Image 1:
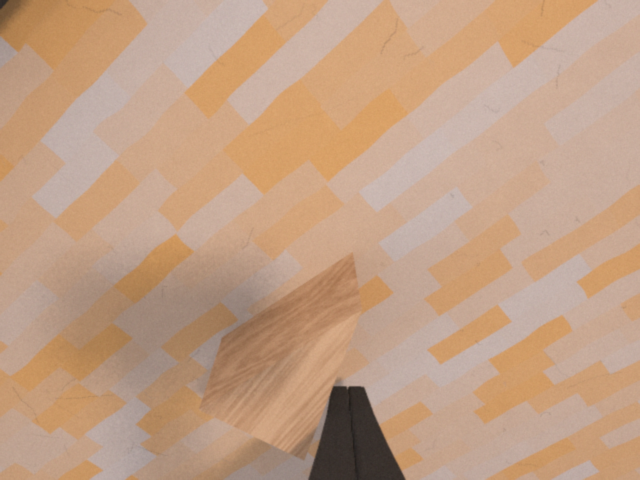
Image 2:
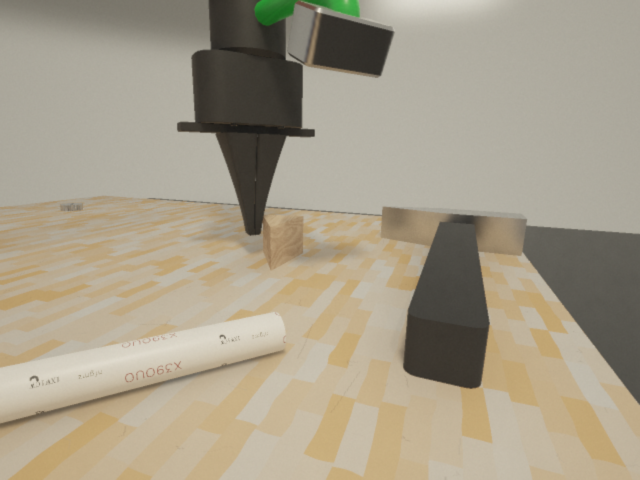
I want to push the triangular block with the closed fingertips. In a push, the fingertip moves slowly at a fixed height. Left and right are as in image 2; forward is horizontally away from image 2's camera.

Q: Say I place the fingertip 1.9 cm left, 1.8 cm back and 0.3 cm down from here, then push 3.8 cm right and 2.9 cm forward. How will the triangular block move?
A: It slides, and turns clockwise by about 40° (seen from above).
